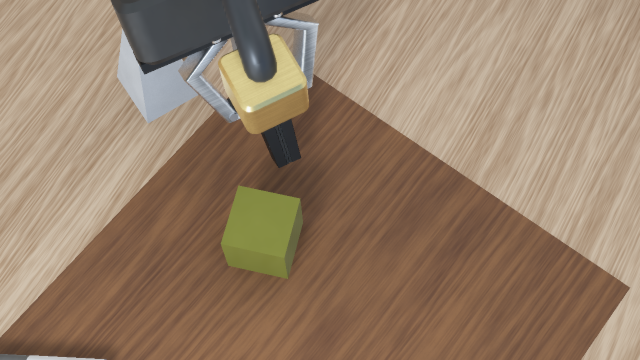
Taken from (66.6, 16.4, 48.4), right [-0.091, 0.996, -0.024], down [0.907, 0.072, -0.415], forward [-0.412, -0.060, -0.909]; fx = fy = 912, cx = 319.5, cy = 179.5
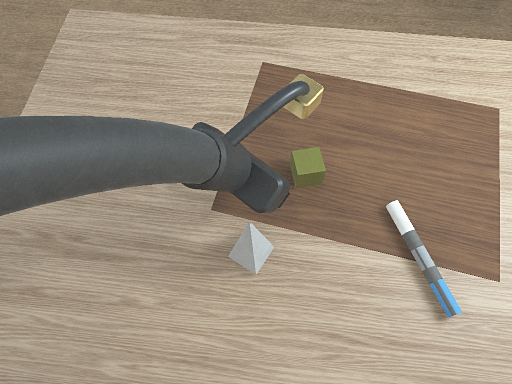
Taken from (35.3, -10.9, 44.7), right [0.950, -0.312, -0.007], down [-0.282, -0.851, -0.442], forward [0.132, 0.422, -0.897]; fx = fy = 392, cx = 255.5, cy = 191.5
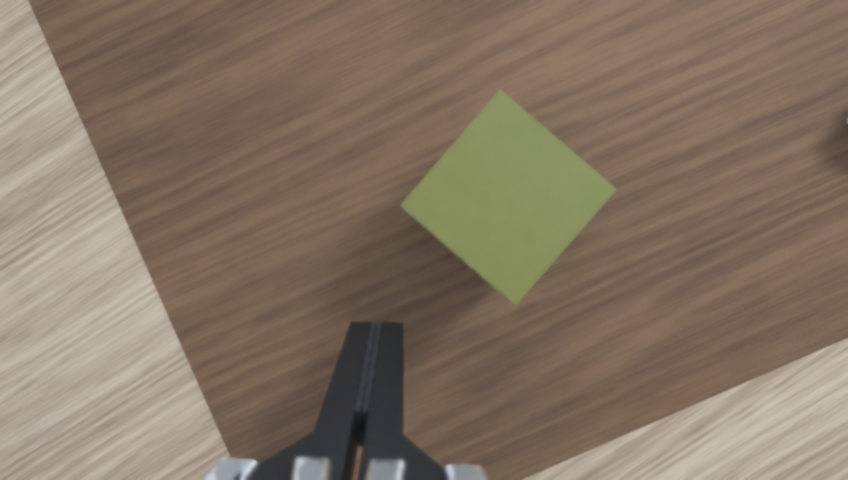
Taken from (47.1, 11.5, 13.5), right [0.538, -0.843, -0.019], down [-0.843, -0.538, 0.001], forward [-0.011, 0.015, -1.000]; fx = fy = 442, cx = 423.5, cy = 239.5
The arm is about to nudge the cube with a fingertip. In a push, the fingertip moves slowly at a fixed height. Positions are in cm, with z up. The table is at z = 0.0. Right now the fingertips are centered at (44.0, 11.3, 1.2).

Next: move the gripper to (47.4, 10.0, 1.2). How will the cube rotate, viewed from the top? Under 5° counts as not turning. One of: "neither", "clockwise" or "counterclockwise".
counterclockwise

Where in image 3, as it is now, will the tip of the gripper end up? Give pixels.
(482, 261)

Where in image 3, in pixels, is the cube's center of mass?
(496, 203)

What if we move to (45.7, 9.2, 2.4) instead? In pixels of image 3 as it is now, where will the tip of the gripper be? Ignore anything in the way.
(479, 335)

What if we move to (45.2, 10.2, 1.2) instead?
(435, 321)

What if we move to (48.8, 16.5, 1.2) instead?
(311, 91)

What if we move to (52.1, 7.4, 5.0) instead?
(755, 132)

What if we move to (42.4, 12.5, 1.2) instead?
(311, 362)
